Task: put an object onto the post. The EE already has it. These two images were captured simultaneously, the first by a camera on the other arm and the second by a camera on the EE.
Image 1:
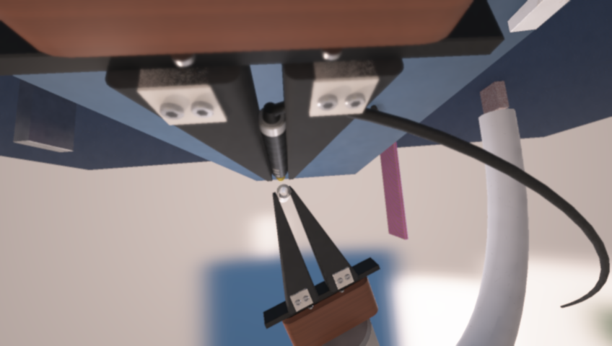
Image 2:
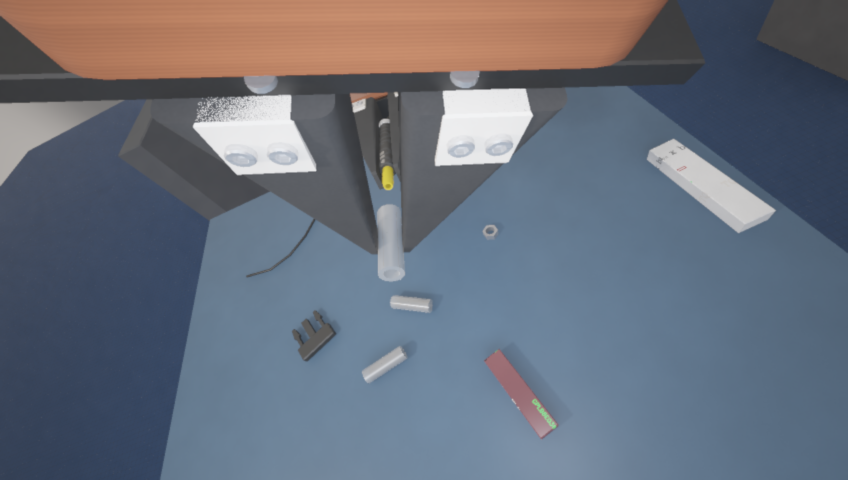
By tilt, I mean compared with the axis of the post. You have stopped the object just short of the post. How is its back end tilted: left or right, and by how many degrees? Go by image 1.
Left, 2°

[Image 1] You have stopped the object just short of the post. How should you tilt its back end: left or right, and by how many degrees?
Right, 2°

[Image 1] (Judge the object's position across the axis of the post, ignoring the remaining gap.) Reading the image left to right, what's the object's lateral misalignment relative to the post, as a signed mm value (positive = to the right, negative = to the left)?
+1 mm

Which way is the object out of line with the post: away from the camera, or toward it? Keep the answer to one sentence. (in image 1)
It is out of line toward the camera.

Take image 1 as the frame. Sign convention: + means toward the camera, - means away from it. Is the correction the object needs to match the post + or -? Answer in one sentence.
The correction is -.

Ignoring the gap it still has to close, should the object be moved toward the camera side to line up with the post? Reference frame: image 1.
No

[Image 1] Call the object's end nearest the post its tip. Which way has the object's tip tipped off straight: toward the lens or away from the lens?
Toward the lens, by 7°.

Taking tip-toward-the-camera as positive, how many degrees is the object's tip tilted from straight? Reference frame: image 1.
7 degrees

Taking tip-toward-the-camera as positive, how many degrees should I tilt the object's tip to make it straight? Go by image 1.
-7 degrees
